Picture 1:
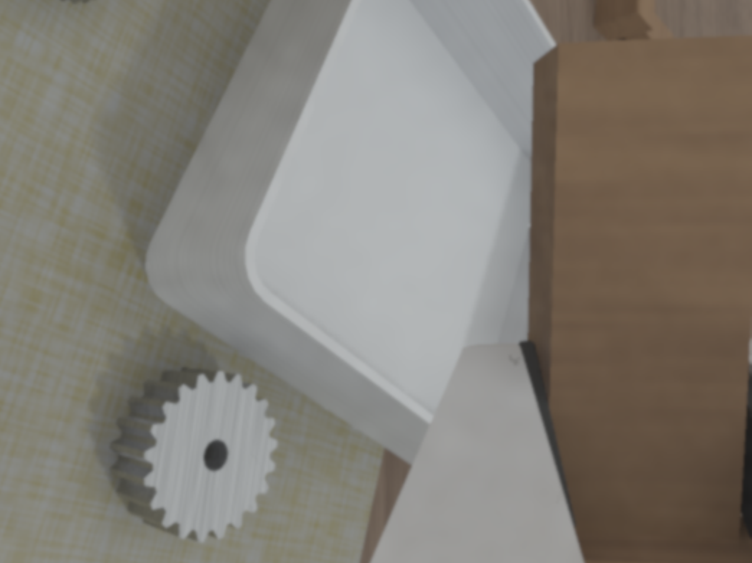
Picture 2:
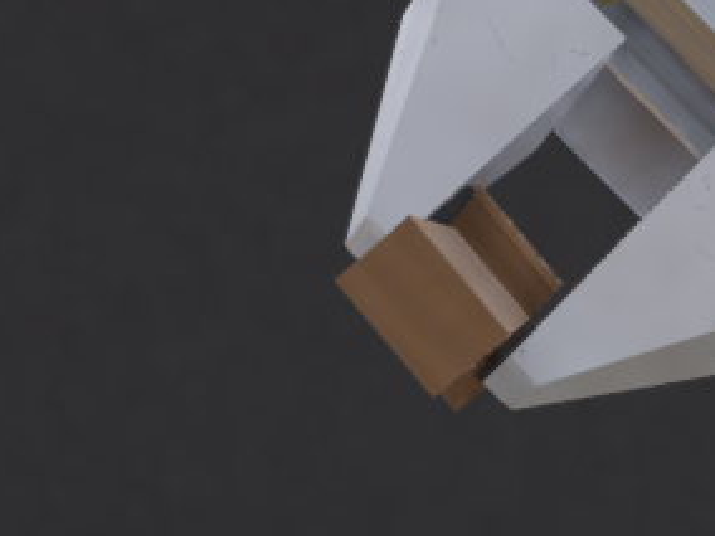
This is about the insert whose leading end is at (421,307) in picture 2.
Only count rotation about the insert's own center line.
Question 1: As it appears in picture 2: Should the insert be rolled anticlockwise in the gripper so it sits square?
Yes
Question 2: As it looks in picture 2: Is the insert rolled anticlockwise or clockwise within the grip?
Clockwise
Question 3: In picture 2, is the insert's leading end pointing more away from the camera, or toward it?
Toward
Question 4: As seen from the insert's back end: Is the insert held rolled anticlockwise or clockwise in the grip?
Anticlockwise
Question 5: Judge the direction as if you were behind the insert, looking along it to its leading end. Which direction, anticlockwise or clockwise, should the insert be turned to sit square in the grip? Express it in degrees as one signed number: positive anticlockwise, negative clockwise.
-5
